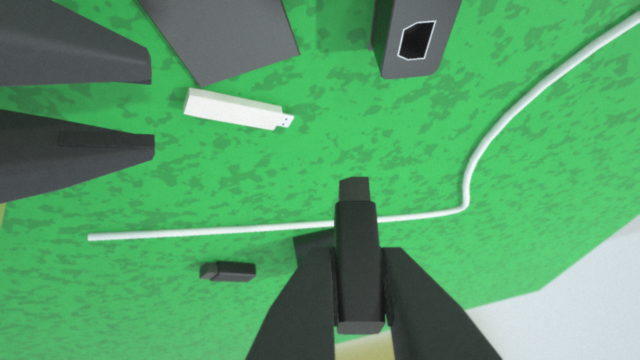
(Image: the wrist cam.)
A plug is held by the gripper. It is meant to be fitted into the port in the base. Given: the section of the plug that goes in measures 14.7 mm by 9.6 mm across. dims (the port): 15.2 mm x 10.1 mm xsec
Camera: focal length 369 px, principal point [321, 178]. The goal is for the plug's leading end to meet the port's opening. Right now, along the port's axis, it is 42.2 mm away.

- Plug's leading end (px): [352, 187]
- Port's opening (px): [415, 41]
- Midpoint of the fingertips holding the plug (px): [355, 251]
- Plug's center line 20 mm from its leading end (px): [355, 241]
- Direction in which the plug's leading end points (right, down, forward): [0.00, -0.84, 0.55]
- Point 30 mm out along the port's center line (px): [440, 103]
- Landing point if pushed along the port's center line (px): [334, 99]
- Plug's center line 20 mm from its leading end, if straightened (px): [363, 241]
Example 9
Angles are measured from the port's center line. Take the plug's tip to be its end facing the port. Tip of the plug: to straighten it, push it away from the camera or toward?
Toward
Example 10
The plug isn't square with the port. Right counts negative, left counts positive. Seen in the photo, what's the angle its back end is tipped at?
6.7°
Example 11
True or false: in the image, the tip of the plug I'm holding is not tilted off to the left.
True
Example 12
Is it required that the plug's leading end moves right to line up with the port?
Yes
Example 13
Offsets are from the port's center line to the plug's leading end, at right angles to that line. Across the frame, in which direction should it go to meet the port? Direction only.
right
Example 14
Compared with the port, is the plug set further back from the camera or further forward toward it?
Further back
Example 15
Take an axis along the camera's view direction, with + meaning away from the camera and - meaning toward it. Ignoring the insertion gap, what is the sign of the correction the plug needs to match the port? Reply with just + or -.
-
